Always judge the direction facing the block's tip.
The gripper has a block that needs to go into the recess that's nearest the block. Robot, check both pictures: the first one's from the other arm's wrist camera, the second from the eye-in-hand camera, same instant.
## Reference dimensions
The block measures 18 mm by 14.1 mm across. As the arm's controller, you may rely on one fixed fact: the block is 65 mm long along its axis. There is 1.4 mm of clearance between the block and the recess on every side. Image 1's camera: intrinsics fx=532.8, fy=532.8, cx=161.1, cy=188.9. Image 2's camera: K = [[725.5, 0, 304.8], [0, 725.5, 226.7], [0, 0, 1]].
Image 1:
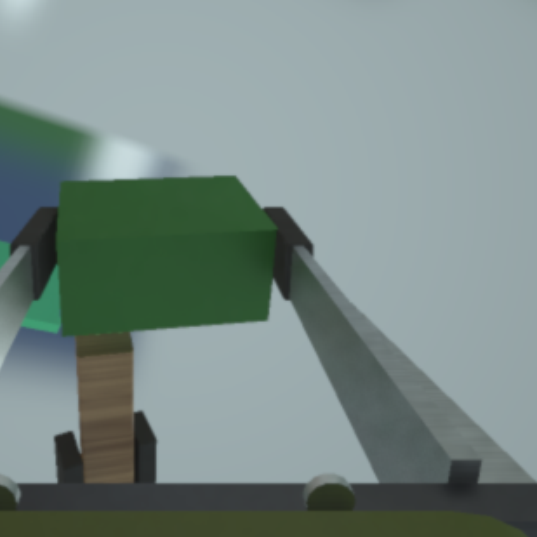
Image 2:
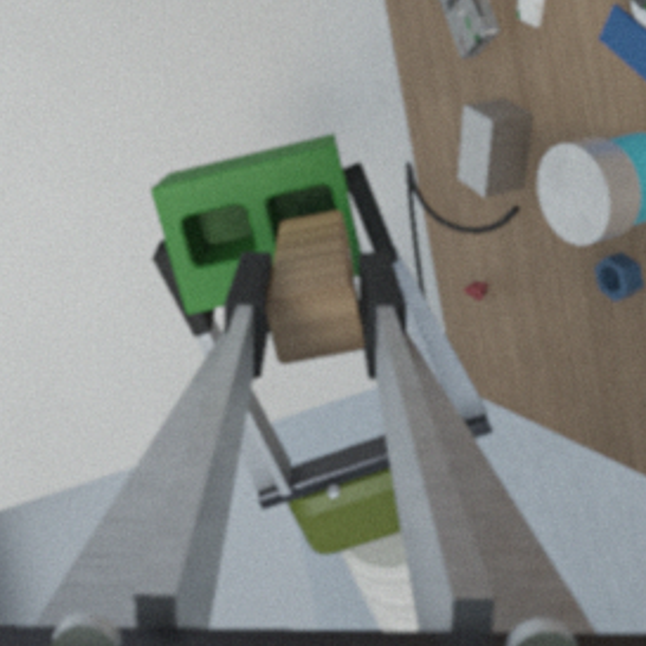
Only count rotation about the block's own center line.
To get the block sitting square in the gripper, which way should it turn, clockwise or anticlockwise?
anticlockwise
